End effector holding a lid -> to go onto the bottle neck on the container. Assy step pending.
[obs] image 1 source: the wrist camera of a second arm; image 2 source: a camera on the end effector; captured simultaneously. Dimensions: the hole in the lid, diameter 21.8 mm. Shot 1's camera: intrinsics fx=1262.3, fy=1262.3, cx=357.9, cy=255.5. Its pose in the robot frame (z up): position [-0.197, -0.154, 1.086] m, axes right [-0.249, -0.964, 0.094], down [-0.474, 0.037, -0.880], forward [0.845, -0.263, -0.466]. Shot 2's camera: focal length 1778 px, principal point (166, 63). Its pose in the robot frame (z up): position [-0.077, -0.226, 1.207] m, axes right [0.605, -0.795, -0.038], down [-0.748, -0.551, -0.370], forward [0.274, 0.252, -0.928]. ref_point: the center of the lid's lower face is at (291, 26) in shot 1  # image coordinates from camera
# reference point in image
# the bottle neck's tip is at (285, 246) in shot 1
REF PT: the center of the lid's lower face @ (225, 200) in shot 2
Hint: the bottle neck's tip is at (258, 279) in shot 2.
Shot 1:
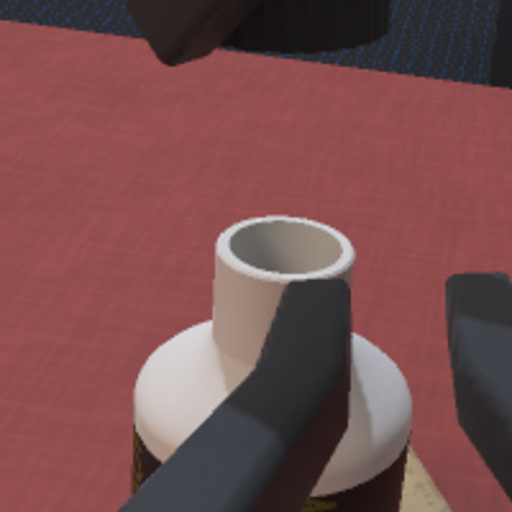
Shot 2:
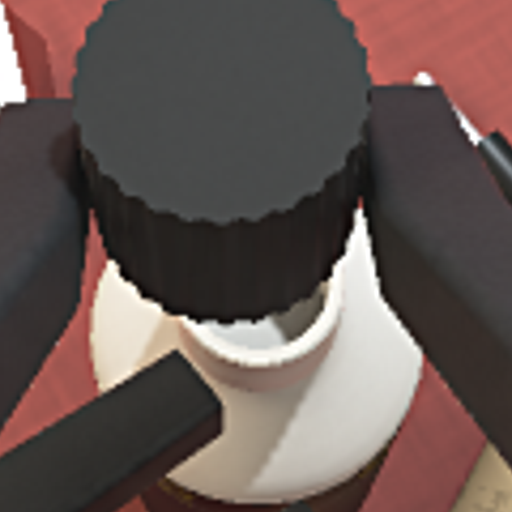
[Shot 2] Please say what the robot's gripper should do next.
Tilt the lid's rear end 5 deg toward the bottom of the picture, pivoting on its bottom. Move the lid 4 mm right and 1 mm toward the top of the picture. Then push it straight on.
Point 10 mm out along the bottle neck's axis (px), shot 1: (290, 187)
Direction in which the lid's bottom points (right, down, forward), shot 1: [-0.01, 0.91, 0.42]
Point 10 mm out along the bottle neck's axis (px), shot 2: (259, 256)
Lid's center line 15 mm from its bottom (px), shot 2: (222, 139)
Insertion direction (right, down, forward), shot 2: [0.04, 0.37, 0.93]
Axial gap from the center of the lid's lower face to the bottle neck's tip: 36 mm
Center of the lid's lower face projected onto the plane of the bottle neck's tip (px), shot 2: (227, 289)
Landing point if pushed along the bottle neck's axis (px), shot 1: (275, 257)
